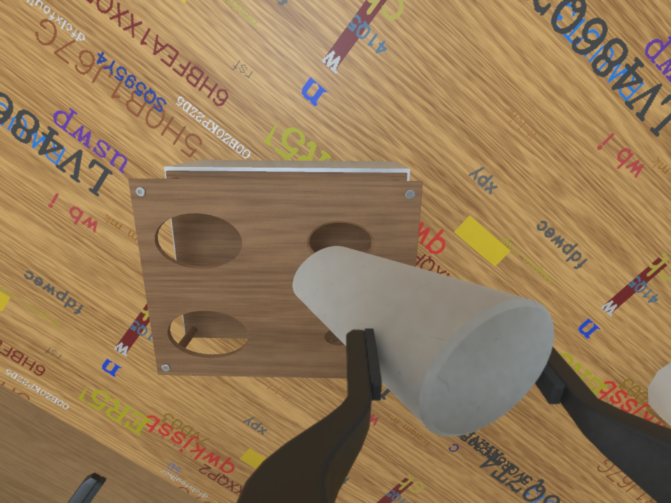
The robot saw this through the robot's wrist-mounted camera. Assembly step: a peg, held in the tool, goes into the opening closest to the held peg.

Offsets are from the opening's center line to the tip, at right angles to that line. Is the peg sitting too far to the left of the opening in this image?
Yes

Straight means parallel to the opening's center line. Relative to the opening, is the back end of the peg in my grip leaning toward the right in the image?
Yes

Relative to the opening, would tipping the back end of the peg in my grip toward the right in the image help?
No

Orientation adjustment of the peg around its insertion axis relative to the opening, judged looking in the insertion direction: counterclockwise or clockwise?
clockwise

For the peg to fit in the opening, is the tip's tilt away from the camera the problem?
Yes

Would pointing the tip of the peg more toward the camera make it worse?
No

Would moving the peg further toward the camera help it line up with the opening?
Yes

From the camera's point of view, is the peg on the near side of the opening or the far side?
The far side.

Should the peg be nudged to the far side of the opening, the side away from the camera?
No

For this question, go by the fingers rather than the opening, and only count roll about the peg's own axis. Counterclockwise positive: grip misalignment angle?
+33°

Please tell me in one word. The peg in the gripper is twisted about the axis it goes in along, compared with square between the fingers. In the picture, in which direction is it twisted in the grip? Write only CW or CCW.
CCW
